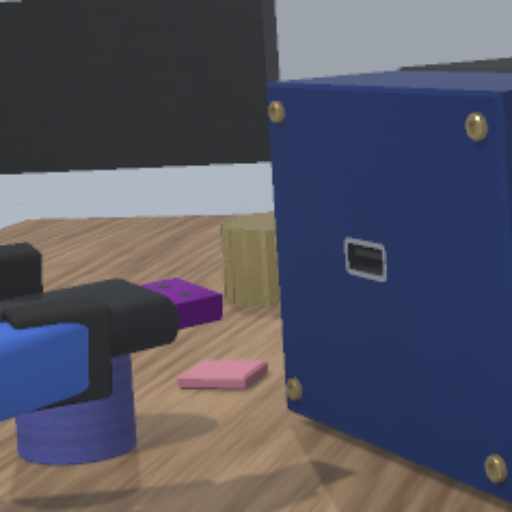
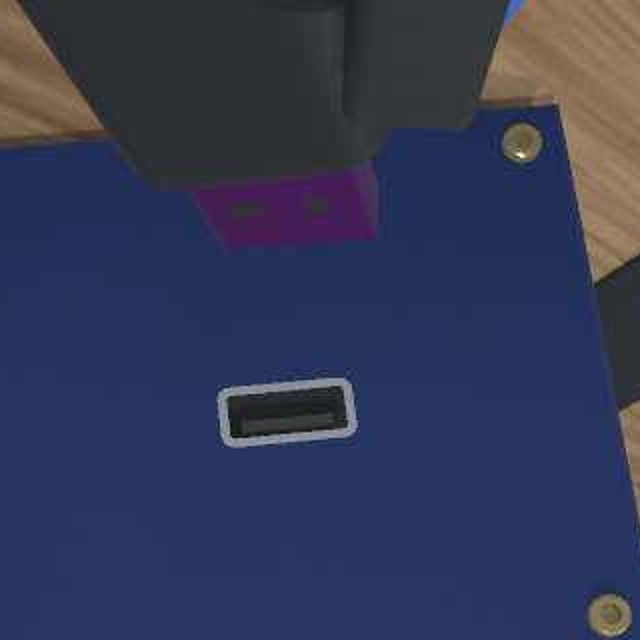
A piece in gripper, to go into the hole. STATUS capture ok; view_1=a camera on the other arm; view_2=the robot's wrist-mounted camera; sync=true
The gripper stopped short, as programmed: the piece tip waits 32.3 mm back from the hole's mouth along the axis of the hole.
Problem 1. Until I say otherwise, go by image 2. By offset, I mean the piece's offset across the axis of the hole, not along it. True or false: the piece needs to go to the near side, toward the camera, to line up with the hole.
True

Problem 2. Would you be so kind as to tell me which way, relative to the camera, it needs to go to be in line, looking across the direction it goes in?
Toward the camera

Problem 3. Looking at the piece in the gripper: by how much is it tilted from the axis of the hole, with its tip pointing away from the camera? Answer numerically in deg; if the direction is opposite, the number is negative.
4

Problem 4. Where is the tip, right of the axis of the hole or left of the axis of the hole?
Left

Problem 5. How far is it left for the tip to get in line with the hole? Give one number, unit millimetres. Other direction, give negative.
-1

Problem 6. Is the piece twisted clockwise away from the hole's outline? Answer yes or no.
Yes

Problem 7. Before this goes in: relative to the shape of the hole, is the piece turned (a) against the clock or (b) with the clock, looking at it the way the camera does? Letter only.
b

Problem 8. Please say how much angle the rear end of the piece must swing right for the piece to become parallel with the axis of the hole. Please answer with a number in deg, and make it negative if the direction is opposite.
17
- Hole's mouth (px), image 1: (365, 259)
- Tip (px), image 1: (199, 298)
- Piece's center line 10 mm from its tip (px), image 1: (153, 308)
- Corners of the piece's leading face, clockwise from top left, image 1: (176, 276), (224, 294), (222, 320), (175, 302)
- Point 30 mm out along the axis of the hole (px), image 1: (210, 282)
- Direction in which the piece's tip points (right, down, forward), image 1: [0.73, -0.08, 0.68]
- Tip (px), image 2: (301, 218)
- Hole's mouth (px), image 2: (287, 412)
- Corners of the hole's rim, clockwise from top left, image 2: (225, 396), (342, 385), (348, 428), (230, 439)
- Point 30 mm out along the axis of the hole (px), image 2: (305, 262)
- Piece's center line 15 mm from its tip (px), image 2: (247, 102)
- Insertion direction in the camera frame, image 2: [-0.04, 0.22, 0.97]
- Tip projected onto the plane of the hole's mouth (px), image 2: (282, 390)
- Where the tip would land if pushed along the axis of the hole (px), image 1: (366, 273)
